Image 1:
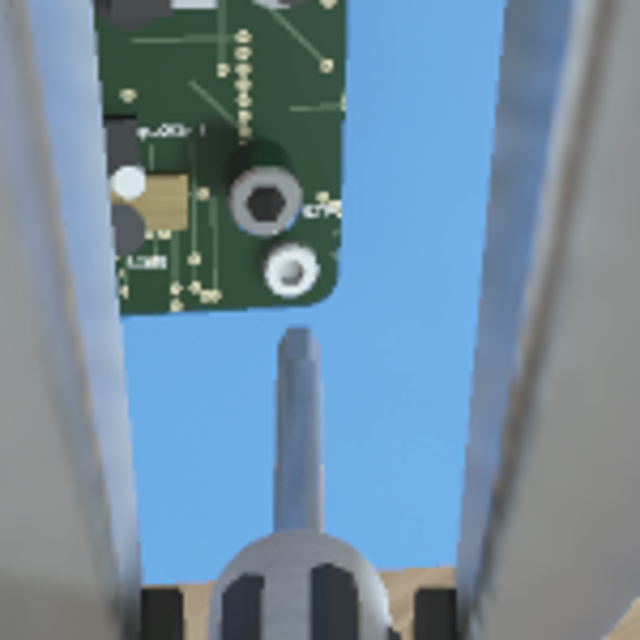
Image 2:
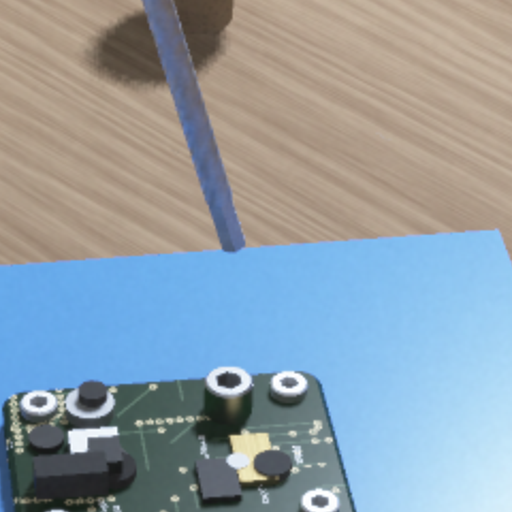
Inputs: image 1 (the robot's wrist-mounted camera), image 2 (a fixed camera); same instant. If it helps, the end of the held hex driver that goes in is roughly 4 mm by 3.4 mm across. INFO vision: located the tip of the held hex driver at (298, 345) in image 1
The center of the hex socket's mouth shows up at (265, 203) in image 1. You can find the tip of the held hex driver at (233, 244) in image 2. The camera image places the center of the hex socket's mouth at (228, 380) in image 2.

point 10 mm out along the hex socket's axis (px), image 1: (278, 256)
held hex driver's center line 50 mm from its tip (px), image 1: (298, 548)
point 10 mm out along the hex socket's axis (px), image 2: (230, 328)
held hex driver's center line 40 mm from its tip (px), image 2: (170, 43)
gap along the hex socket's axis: 25.4 mm
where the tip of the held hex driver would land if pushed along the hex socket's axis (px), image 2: (229, 380)
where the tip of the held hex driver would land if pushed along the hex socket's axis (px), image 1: (266, 204)

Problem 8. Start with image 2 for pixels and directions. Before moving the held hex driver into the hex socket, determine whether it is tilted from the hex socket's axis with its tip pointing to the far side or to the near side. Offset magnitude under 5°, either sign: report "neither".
far side

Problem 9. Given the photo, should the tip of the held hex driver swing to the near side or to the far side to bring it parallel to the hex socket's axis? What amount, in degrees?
near side, 10.0°

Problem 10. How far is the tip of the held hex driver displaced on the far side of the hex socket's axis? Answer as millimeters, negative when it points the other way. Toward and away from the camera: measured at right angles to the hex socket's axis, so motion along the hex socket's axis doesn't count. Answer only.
0.1

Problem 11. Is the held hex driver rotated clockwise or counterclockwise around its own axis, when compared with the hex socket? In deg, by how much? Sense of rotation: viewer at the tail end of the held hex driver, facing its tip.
0.0°
